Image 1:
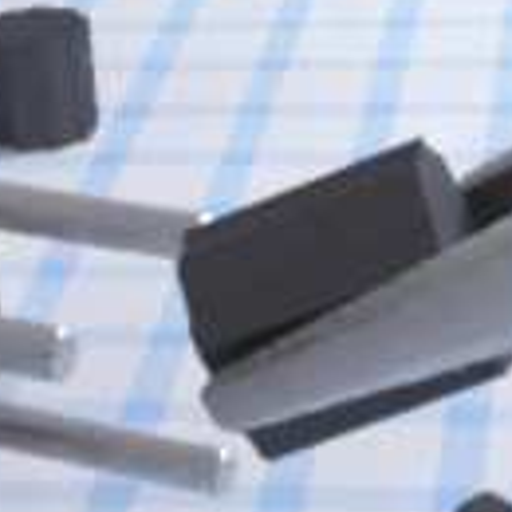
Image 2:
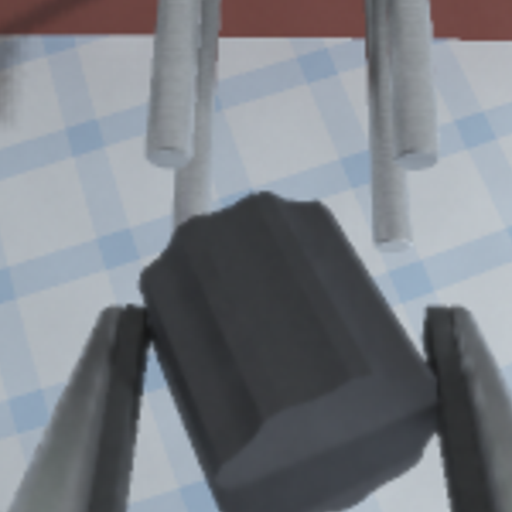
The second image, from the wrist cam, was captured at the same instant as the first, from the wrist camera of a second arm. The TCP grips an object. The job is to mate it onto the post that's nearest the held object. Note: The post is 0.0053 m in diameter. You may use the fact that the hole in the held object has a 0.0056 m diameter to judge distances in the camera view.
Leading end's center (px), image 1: (230, 345)
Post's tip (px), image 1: (65, 356)
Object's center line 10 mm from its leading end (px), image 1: (327, 308)
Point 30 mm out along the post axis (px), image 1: (354, 414)
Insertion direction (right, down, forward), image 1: [-0.87, -0.15, 0.48]
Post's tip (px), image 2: (168, 159)
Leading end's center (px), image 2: (242, 274)
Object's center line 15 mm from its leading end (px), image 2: (296, 382)
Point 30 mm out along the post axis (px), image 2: (156, 433)
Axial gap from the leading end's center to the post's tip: 12.9 mm
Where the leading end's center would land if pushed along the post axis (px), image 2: (244, 162)
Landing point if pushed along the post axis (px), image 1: (112, 323)
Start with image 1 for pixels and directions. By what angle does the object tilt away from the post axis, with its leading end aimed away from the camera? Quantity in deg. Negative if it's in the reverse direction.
-8.3
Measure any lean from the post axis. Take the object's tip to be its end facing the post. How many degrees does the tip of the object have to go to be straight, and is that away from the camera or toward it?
8.3°, away from the camera
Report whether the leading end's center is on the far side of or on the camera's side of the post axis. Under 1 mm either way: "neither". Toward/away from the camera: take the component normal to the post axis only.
Far side
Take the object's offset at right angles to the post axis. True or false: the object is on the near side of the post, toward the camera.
False
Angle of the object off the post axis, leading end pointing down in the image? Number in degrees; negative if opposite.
30.5
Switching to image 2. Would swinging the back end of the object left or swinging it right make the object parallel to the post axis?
Left
